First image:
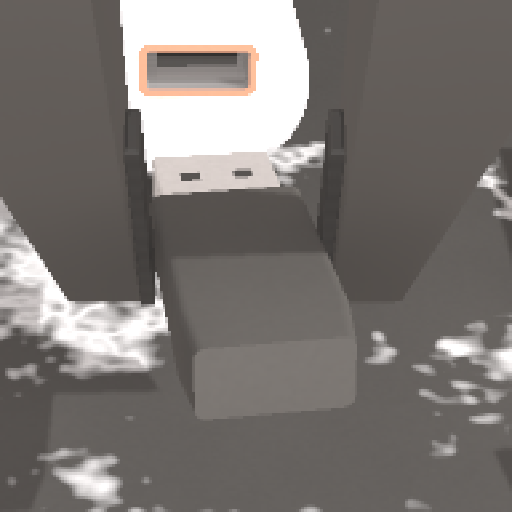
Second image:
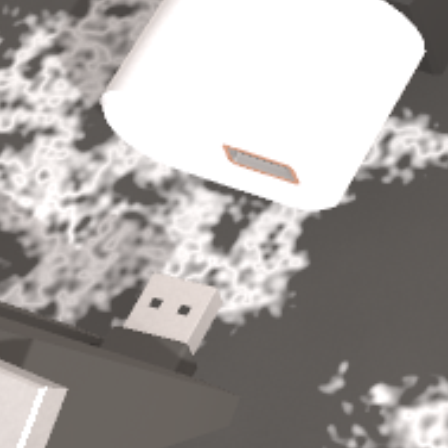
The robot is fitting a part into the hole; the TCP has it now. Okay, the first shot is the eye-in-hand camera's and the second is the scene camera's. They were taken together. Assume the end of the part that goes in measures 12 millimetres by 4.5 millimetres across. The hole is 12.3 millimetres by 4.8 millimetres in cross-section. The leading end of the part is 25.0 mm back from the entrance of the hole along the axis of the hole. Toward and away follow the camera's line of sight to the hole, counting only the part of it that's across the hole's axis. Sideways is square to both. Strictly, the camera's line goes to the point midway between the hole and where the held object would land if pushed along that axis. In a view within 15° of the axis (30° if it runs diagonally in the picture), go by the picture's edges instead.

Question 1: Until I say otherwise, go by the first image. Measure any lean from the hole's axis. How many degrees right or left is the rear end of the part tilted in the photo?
5° right.
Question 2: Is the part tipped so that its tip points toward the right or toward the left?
Its tip points toward the left.
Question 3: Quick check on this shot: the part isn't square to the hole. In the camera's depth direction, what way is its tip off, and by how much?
Away from the camera, 5°
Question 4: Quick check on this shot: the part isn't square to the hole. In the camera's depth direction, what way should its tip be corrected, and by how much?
Toward the camera, 5°
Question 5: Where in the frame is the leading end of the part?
(209, 172)
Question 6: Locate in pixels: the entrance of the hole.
(198, 70)
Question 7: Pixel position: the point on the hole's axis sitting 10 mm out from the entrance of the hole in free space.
(202, 107)
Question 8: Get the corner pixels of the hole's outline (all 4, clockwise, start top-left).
(146, 51), (250, 51), (248, 88), (146, 89)
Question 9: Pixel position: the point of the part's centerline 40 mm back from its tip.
(273, 372)
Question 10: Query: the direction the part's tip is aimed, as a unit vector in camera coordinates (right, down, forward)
[-0.14, -0.49, 0.86]
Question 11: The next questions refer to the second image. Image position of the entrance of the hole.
(261, 164)
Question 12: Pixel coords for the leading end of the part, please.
(189, 286)
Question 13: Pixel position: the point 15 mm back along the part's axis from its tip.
(147, 360)
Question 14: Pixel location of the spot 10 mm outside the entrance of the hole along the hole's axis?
(232, 212)
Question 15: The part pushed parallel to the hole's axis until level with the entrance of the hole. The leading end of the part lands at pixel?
(261, 165)
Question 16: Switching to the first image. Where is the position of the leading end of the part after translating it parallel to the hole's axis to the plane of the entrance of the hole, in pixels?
(198, 71)
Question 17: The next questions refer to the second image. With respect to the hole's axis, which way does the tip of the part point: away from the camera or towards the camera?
Away
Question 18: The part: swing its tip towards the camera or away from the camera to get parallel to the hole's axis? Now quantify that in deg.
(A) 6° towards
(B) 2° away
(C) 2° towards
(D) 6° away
A
